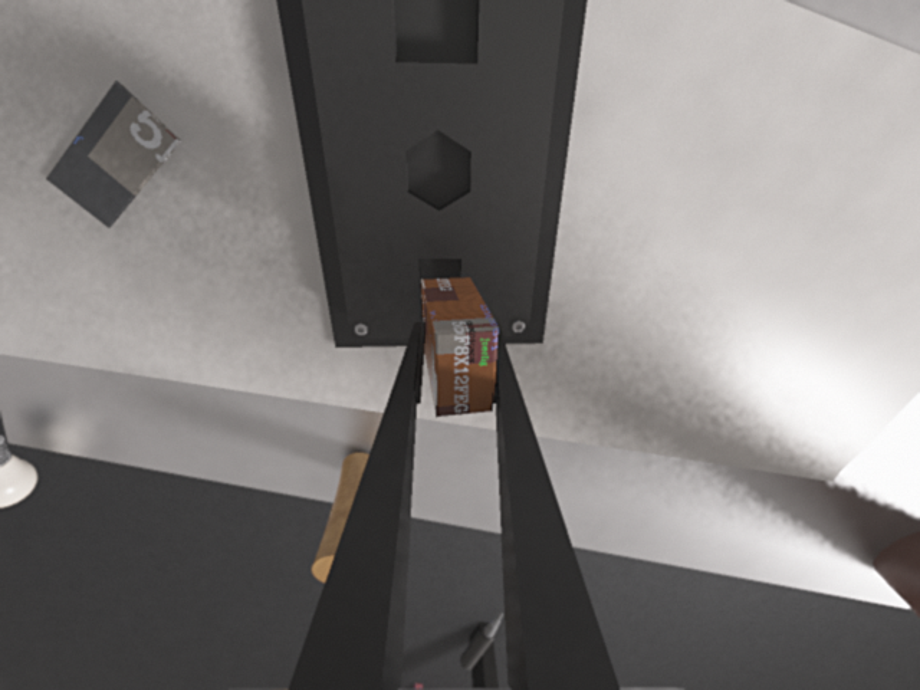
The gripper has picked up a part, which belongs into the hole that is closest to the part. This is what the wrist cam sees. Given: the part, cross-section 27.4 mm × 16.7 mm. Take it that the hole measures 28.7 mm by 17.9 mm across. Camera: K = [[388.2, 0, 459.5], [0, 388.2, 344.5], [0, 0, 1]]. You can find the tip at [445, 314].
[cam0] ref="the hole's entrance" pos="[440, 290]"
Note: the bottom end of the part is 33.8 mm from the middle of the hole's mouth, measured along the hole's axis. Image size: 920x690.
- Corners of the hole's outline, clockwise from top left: [418, 258], [461, 258], [460, 319], [421, 320]
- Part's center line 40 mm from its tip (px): [465, 373]
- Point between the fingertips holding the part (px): [456, 325]
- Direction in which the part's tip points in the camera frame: [-0.16, -0.47, 0.87]
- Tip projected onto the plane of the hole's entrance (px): [443, 282]

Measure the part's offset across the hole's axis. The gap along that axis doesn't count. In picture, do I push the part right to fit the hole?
No

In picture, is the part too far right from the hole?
Yes

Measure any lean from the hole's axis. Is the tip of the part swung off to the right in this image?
No.

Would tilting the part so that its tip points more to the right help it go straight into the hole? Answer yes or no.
yes

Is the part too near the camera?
Yes

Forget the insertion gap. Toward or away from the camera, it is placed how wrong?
Too much toward the camera
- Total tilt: 6.0 degrees
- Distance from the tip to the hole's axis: 4.2 mm
